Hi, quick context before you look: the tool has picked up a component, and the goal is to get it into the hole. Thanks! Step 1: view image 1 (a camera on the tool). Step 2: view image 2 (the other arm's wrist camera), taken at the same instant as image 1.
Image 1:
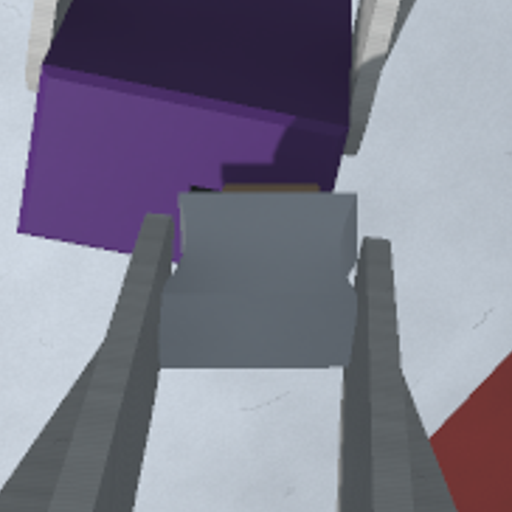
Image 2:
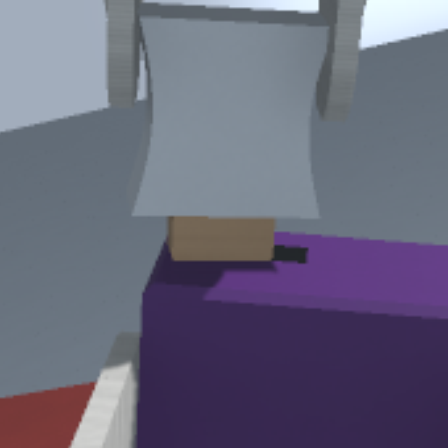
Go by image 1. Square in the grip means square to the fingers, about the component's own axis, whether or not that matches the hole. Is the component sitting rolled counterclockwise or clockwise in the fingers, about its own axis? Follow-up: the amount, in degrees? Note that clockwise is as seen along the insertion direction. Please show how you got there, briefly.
Across its tip, its midline runs from (227, 202) to (316, 202)
Square in the fingers, that would run from (227, 197) to (316, 207)
So it's rolled about 7° counterclockwise
So: counterclockwise, 7°
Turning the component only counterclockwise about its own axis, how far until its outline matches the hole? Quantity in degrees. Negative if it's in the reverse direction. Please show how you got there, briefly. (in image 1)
Across its tip, its midline runs from (227, 202) to (316, 202)
Matched to the hole, that would run from (227, 194) to (315, 211)
So it's rolled about 13° counterclockwise
So: -13
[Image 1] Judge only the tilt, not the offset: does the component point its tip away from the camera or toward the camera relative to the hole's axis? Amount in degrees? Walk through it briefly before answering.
If it were straight, the component would be seen about 29° from end-on
It's seen about 29° from end-on
Its back end leans 29 - 29 = 0°
So: 0°
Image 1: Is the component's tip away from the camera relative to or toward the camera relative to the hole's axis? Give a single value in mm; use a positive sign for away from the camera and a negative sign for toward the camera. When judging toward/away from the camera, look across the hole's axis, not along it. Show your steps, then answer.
Image 1: tip at (272, 202), hole at (234, 214)
Image 2: tip at (219, 253), hole at (256, 251)
Let g be the gap along the axis, d the offset away from image 1's camera, and s the offset to the right in image 1
s ≈ 4.0 mm
In image 1 it looks -1.9 mm out along the axis: 0.5 g + 0.87 d - 0.02 s = -1.9
In image 2 it looks -0.5 mm out along the axis: 0.95 g + 0.32 d - 0.01 s = -0.5
Solving: g = 0.3 mm, d = -2.2 mm
So: -2.2
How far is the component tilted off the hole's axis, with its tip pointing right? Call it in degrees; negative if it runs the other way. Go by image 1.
0
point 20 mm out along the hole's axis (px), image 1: (218, 312)
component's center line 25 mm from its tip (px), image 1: (257, 328)
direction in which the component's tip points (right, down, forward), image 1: [-0.01, -0.44, 0.90]
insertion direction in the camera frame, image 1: [-0.01, -0.44, 0.90]
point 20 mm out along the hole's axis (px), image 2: (268, 70)
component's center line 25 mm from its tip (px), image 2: (232, 20)
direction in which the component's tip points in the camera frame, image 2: [-0.10, 0.94, 0.31]
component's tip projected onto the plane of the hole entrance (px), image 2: (219, 256)
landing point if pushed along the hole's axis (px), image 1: (272, 201)
